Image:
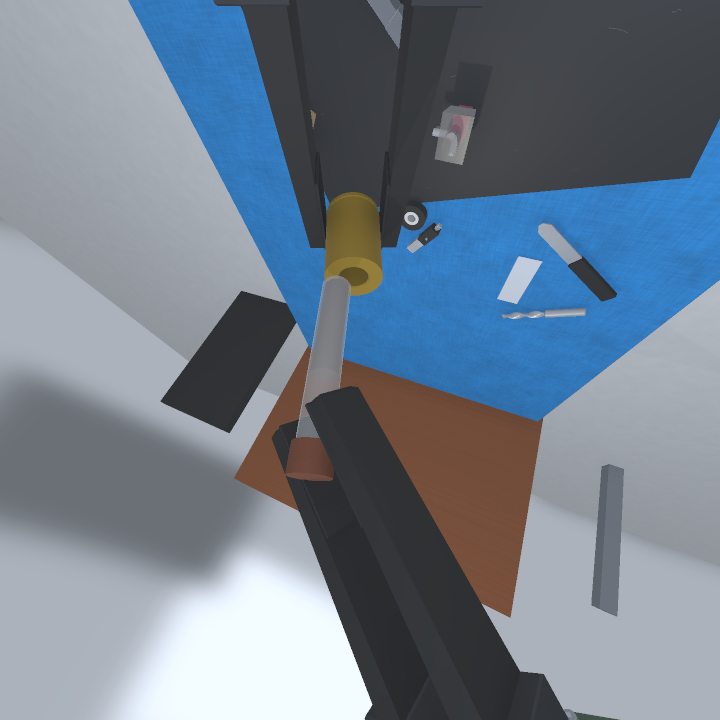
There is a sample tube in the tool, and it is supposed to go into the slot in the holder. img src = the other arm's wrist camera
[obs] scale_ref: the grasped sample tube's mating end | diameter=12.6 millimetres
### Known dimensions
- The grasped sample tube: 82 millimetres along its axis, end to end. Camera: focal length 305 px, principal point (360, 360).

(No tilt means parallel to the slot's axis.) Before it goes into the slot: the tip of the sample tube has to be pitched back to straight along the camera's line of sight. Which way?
Toward the lens
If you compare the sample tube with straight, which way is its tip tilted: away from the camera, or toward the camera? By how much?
Away from the camera, 5 degrees
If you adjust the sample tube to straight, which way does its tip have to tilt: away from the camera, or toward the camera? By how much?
Toward the camera, 5 degrees
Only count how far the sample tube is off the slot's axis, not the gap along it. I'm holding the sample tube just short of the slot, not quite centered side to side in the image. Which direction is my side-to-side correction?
Rightward.
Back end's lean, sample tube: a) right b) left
b
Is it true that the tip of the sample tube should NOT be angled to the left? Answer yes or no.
no
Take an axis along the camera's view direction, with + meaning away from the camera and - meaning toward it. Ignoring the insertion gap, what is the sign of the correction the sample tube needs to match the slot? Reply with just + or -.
+
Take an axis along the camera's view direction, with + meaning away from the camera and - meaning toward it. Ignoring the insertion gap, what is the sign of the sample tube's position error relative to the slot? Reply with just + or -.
-
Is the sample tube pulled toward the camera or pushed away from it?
pulled
